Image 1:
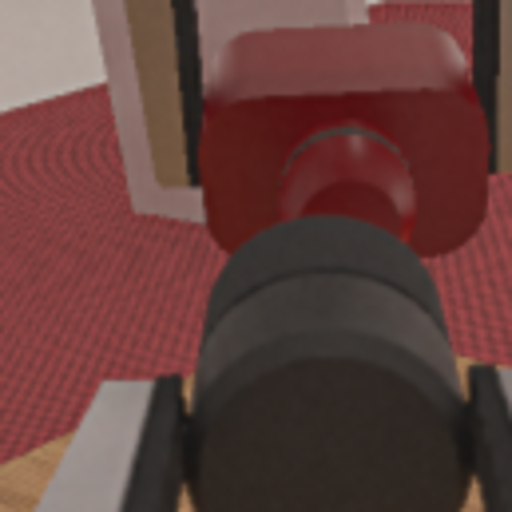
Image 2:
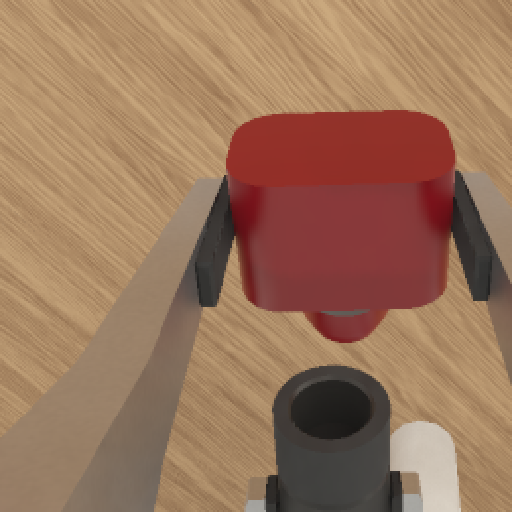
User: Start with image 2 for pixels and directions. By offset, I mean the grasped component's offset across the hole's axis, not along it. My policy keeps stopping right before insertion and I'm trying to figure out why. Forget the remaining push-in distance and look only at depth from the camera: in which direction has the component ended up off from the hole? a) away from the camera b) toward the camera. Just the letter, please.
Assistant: b
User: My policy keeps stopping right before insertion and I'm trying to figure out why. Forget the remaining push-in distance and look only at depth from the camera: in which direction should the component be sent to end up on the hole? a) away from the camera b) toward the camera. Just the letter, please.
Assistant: a
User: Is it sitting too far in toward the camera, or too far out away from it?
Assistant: Too far in toward the camera
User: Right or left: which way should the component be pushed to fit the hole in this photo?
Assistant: It should be pushed to the left.
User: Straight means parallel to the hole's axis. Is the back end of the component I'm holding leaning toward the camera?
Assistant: Yes.
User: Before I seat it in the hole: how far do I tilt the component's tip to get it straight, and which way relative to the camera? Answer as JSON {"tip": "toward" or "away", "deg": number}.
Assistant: {"tip": "toward", "deg": 7}
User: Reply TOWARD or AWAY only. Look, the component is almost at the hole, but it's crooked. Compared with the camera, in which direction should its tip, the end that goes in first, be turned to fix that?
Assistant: TOWARD
